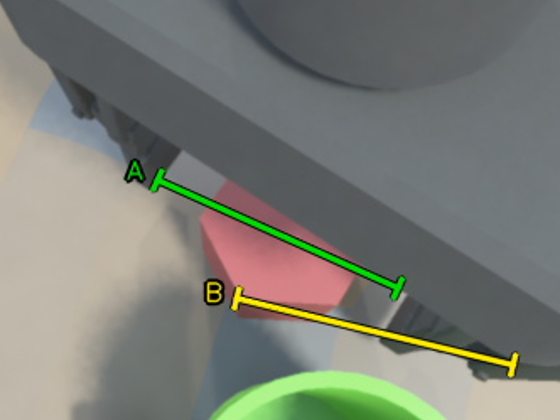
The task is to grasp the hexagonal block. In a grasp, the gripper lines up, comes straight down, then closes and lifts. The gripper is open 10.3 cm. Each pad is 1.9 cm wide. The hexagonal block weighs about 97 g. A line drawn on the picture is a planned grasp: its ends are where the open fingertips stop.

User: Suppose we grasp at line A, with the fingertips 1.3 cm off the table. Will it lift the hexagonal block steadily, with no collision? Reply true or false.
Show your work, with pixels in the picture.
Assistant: Open fingertips: (157, 180) and (397, 288)
Way in: clear.
The fingers overlap it by 3.0 cm from their tips.
Width at the pads: 5.5 cm
Once gripped, the pads press on it head-on.
Weight: about 97 g
Center of mass: (284, 241), 0.4 cm horizontally from the middle of where it's gripped
The pads can hold that.
Answer: true
